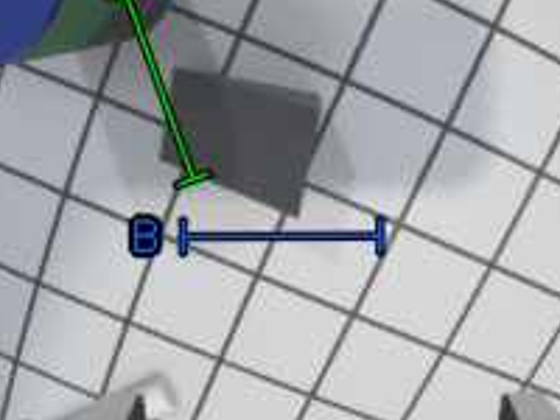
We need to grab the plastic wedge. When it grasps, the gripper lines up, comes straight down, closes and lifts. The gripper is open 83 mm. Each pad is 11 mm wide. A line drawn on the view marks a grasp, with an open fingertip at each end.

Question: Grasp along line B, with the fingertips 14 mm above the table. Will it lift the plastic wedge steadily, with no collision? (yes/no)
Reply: no
